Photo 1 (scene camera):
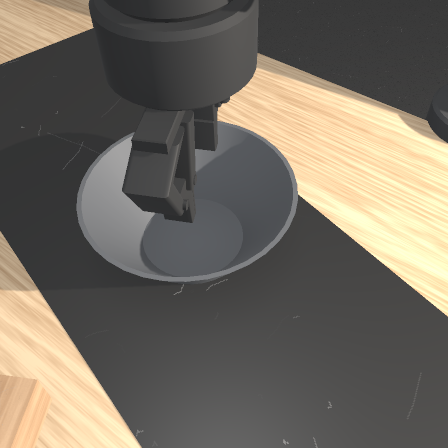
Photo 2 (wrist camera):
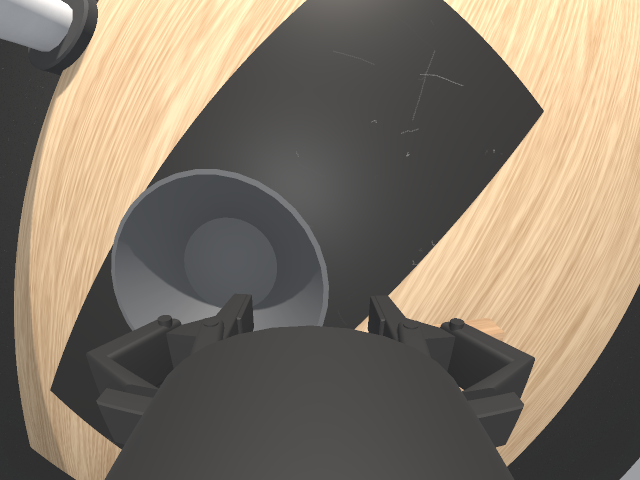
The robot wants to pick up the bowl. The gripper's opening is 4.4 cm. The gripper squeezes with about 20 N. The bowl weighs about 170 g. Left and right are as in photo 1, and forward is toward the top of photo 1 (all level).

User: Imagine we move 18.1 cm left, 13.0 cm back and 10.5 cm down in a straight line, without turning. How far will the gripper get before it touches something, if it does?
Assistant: All the way
